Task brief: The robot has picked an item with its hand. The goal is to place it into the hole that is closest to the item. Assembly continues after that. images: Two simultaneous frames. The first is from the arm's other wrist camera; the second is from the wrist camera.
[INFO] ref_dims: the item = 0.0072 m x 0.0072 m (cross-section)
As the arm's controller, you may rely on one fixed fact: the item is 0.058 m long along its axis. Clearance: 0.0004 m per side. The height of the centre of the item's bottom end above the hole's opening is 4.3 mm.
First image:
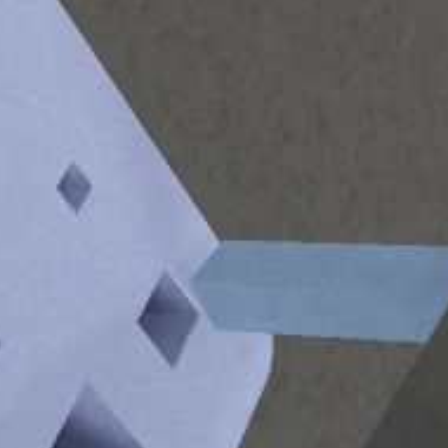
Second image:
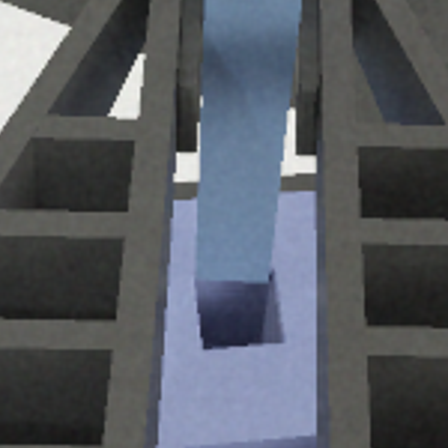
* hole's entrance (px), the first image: x=170, y=317
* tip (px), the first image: x=216, y=284
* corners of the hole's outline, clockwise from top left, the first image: x=167, y=266, x=199, y=312, x=173, y=367, x=138, y=322
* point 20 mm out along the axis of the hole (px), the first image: x=329, y=314
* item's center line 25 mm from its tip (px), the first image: x=403, y=293
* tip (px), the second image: x=233, y=248
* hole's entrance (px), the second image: x=238, y=308
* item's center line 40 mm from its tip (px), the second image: x=247, y=55
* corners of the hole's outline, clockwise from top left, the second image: x=193, y=276, x=272, y=270, x=283, y=341, x=202, y=348
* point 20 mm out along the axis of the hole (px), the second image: x=253, y=202
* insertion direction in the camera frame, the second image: [-0.12, 0.61, 0.78]
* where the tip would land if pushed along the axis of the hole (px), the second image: x=230, y=269
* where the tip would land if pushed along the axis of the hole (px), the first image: x=184, y=285
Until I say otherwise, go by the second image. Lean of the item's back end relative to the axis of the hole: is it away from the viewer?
no
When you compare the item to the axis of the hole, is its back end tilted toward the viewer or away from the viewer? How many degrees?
toward, 7.4°
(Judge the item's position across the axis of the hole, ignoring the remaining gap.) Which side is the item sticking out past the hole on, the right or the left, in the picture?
left
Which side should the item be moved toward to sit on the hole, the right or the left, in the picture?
right
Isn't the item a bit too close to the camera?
No
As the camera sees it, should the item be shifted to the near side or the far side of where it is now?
the near side
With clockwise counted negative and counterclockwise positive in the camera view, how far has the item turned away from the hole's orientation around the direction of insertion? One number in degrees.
-8.8°
